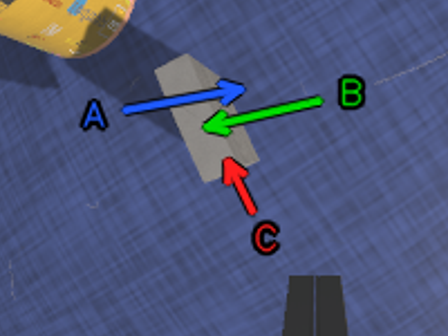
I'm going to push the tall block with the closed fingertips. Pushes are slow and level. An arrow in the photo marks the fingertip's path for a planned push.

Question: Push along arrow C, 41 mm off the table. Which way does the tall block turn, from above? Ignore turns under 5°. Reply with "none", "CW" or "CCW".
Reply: none
